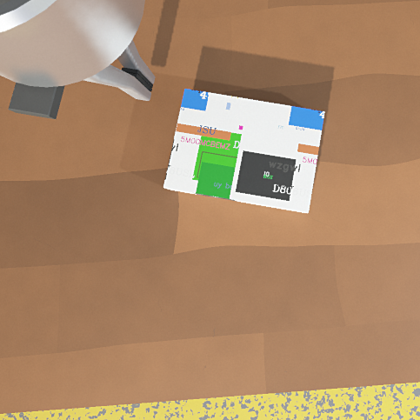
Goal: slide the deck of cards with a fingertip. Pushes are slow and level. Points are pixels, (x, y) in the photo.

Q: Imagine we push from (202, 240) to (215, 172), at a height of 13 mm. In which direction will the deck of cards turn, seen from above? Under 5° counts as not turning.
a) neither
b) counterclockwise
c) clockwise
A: c
